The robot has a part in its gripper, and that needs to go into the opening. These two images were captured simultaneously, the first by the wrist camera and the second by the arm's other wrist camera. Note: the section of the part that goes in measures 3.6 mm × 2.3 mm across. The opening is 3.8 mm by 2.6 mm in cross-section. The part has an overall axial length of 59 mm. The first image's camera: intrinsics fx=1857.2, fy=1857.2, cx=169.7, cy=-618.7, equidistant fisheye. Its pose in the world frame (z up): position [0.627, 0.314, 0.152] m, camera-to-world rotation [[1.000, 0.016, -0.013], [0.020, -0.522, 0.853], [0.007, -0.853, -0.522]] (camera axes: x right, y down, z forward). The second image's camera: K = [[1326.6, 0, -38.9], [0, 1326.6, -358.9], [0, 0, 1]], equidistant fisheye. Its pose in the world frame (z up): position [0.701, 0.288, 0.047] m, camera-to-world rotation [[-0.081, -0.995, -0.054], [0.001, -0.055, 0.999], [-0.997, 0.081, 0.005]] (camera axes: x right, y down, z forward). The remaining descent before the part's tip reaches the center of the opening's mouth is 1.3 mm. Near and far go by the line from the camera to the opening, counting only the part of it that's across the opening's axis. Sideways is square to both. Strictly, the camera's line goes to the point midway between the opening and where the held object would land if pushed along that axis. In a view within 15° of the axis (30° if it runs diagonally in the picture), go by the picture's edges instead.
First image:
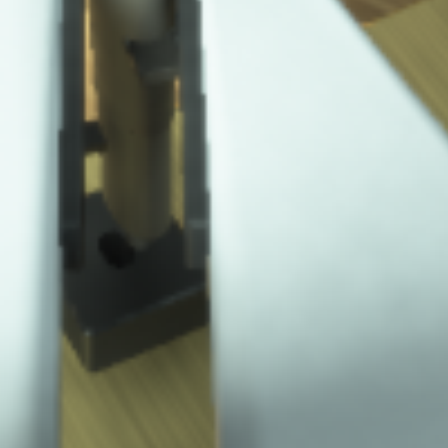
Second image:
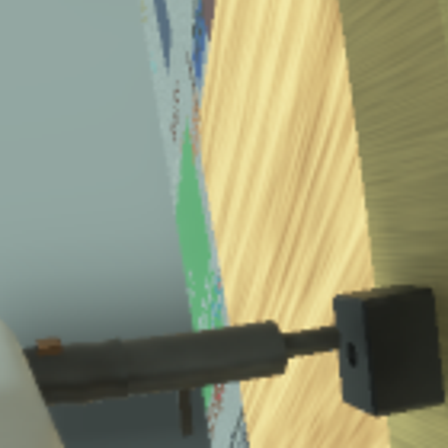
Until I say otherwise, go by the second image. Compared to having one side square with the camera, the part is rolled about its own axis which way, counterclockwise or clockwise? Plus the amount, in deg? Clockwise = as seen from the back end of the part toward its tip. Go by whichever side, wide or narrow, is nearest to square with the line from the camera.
Unclear from this view: somewhere between 49.0° clockwise and 5.0° clockwise. A closer look or another angle would help.
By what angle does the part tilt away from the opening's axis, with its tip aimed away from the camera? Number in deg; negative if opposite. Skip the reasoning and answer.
0.0
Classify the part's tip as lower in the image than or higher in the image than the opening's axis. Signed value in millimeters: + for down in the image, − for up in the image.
-2.0
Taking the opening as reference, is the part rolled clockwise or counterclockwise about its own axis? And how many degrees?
Unclear from this view: probably between 19.0° clockwise and 9.0° counterclockwise. A closer look or another angle would help.
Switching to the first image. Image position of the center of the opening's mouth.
(116, 249)
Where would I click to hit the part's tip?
(137, 232)
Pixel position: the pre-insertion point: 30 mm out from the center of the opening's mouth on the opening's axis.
(110, 34)
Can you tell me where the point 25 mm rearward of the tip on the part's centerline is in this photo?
(133, 55)
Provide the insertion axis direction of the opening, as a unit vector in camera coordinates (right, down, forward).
[-0.01, 0.85, 0.52]
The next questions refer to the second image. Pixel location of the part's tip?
(337, 337)
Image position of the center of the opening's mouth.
(351, 354)
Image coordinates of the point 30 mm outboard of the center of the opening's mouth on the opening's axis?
(50, 393)
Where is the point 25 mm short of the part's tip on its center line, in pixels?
(86, 372)
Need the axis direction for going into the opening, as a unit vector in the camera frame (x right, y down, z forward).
[1.00, -0.08, -0.01]
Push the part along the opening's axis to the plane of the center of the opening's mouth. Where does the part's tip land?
(349, 335)
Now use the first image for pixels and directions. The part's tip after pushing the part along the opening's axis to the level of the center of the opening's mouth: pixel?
(138, 240)
